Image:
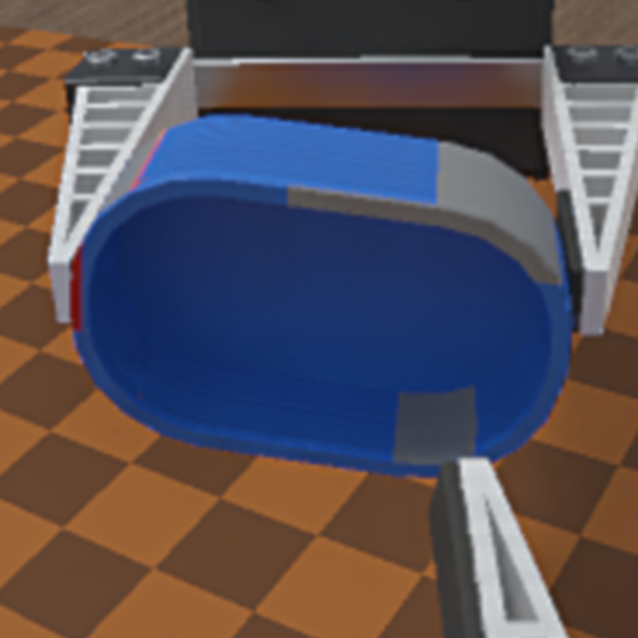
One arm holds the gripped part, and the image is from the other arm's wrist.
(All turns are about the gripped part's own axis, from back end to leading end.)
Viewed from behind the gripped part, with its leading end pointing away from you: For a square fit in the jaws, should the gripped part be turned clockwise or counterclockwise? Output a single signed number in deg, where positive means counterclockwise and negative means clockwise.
-8
